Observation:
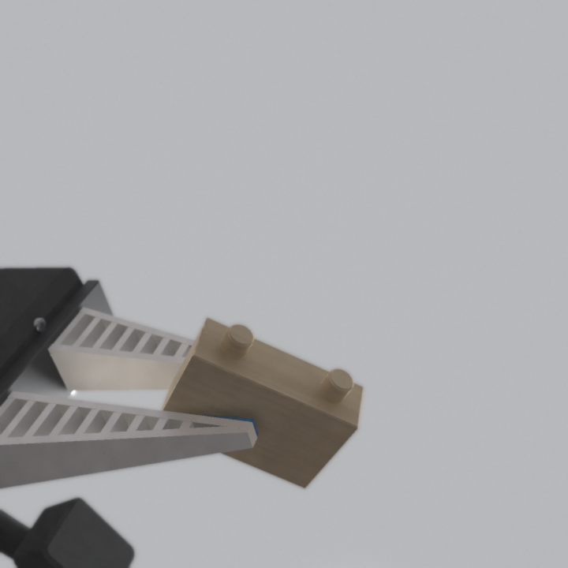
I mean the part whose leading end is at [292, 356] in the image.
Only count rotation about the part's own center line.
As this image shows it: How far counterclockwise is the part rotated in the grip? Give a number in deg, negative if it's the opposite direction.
7.8

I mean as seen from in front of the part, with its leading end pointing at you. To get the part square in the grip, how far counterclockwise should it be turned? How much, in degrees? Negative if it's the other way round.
-7.8

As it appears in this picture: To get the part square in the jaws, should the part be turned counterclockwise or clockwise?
clockwise

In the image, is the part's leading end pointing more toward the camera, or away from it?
toward
